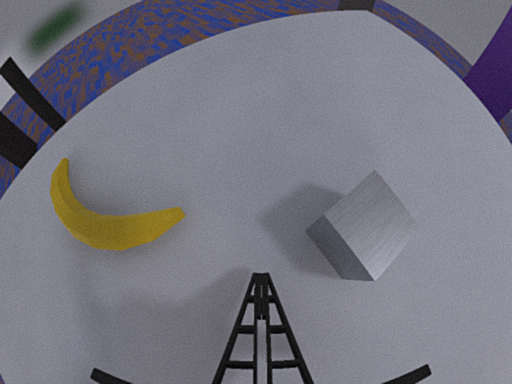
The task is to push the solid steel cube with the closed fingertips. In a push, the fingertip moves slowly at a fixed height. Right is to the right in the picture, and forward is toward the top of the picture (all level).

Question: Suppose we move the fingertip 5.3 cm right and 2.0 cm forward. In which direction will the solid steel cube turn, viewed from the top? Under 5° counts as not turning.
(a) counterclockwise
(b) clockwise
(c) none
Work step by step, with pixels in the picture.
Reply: The push goes from (260, 275) to (344, 238).
In the picture, it goes mostly right.
The center of mass is at (359, 229). Projected to the push's height, it's at (354, 232).
The push's line passes through the center of mass.
Pushing right, through the center of mass, slides it with almost no turn.
Answer: c

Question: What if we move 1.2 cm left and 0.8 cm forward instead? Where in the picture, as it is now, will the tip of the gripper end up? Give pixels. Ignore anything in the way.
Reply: (240, 261)
